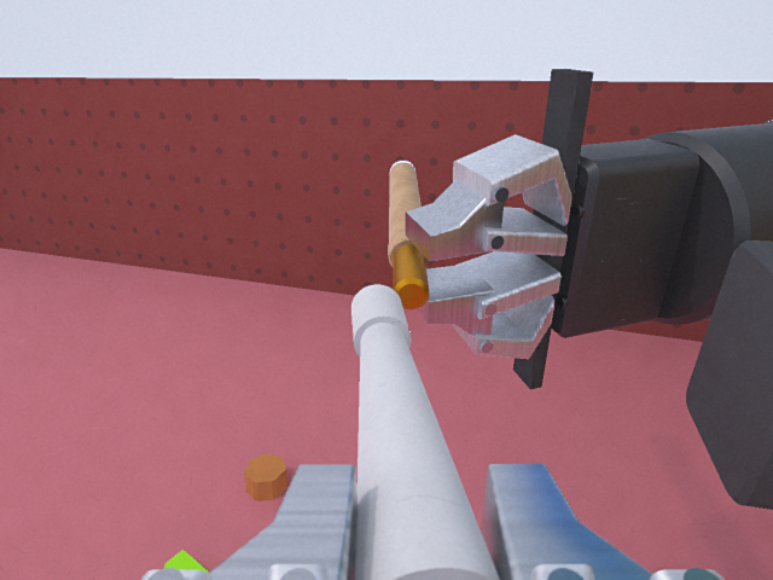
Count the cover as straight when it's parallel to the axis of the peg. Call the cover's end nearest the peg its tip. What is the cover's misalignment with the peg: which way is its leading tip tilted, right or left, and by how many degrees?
Left, 6.1 degrees
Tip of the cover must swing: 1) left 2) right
2
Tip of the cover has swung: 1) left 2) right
1
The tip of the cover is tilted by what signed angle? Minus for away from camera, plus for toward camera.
-3.7°
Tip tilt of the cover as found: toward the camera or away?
As found, the tip is tilted 3.7° away from the camera.
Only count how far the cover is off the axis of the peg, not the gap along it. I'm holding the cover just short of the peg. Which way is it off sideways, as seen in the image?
Left.
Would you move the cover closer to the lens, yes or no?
Yes
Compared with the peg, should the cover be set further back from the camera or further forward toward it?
Further forward
